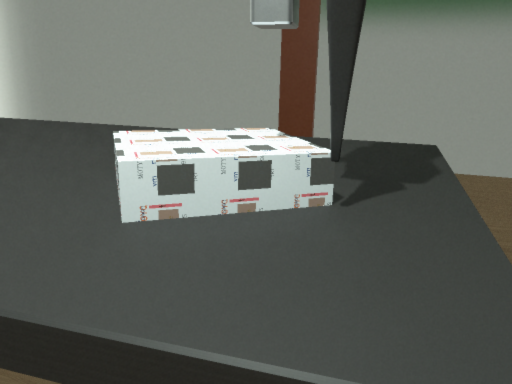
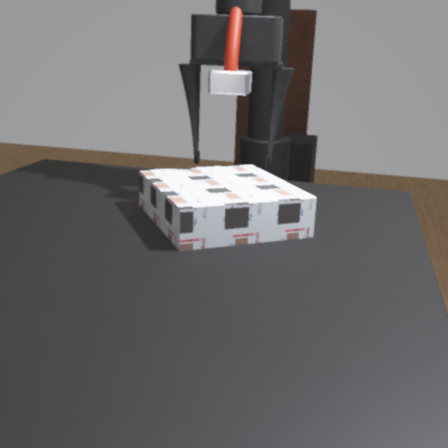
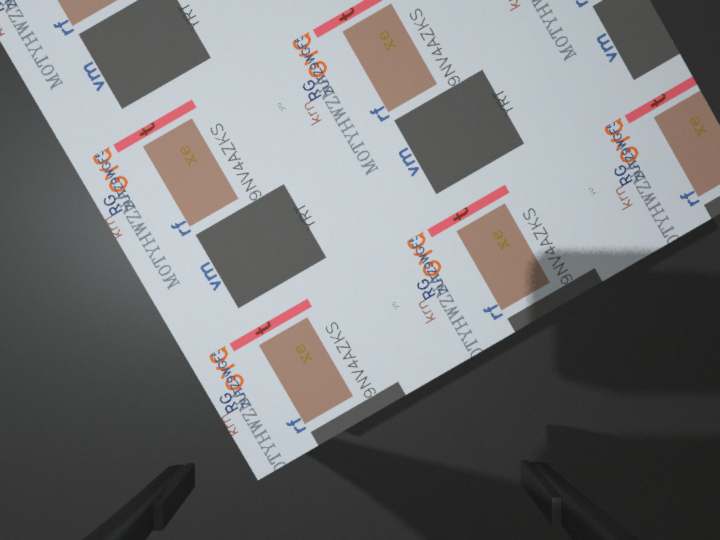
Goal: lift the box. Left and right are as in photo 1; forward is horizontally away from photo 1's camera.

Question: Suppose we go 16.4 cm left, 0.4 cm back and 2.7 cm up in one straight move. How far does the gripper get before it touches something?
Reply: All the way
